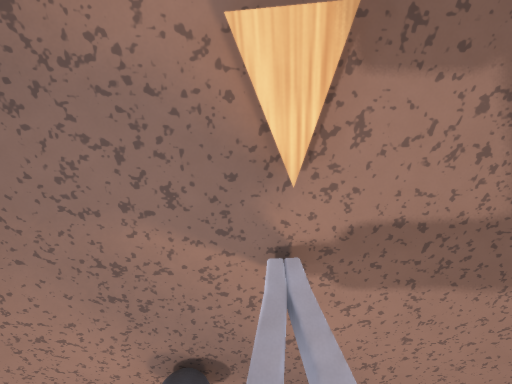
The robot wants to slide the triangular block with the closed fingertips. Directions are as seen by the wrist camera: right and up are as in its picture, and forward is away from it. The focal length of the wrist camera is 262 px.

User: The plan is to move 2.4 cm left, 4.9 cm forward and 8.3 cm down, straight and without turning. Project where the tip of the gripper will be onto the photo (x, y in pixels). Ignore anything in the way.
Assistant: [237, 378]

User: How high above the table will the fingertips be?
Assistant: 0.8 cm

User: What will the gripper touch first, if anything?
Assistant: Nothing
